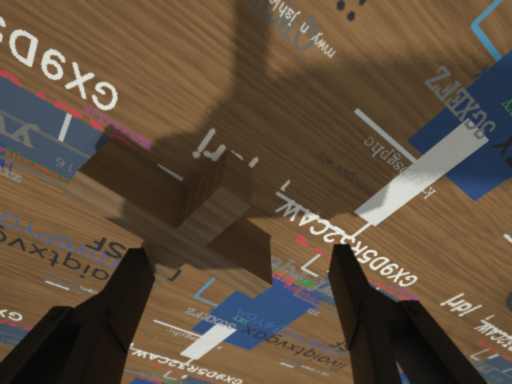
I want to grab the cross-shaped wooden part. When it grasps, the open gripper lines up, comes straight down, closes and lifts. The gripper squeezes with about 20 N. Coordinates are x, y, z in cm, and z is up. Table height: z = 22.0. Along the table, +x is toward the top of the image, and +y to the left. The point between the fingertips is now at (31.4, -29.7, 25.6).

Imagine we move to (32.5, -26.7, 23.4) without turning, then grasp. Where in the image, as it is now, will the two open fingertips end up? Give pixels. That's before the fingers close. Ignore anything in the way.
(103, 217) and (267, 213)

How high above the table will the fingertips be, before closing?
1.4 cm

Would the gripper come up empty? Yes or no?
No
